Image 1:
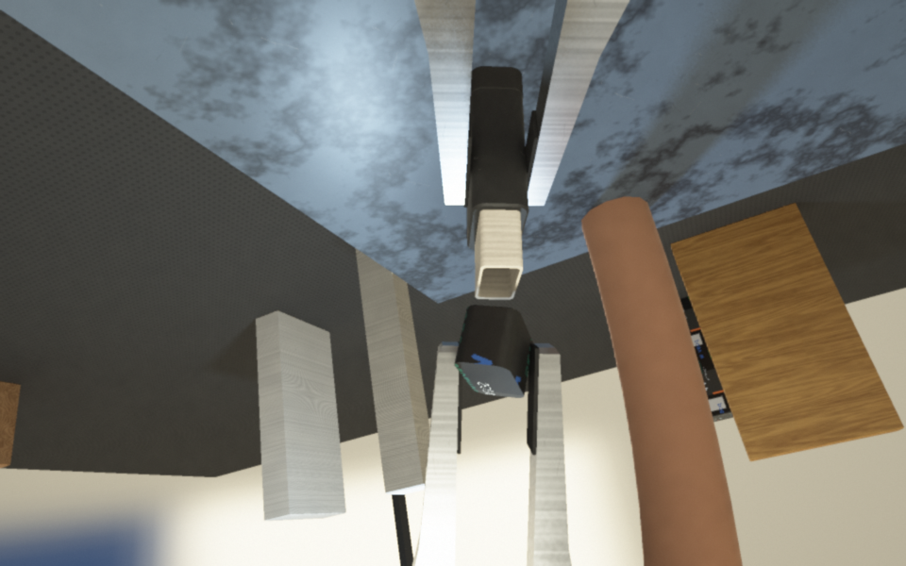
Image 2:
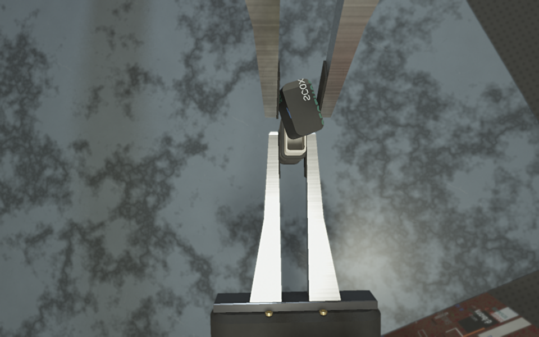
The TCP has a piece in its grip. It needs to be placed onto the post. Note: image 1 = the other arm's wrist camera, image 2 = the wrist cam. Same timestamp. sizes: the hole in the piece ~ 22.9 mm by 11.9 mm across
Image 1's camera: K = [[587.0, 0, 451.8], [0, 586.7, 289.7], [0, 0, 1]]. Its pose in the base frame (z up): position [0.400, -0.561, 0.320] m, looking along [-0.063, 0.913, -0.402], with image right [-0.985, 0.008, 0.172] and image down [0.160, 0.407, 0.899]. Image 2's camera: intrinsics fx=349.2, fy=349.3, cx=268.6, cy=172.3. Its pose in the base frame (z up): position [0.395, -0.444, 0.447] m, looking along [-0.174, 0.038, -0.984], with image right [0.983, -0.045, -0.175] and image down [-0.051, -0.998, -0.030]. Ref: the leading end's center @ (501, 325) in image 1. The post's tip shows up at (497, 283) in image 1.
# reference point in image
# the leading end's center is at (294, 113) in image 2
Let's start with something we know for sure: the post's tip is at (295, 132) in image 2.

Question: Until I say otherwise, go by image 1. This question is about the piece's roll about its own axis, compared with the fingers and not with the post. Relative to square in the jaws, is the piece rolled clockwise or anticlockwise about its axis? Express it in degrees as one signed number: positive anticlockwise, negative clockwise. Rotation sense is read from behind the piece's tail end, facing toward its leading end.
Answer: 19
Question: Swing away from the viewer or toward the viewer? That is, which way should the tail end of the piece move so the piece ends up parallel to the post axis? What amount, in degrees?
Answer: 2° away
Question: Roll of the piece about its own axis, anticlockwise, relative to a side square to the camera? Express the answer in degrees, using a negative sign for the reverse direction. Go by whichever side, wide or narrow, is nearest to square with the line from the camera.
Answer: 16
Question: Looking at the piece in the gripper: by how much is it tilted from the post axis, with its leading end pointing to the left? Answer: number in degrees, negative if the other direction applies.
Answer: -12
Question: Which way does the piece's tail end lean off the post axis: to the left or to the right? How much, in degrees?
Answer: 12° left
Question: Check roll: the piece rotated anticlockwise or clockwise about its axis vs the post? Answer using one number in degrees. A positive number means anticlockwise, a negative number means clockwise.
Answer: 19
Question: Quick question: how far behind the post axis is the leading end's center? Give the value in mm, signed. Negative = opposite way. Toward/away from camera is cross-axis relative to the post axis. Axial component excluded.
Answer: 8.8
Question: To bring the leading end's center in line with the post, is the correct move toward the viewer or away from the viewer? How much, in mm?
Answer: 8.8 mm toward
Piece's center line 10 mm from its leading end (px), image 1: (494, 359)
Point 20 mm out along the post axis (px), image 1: (499, 353)
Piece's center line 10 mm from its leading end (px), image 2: (299, 109)
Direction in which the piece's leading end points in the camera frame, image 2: [-0.21, 0.03, 0.98]
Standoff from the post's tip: 9.0 mm
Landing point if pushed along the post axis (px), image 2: (292, 116)
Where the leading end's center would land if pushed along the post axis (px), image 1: (500, 296)
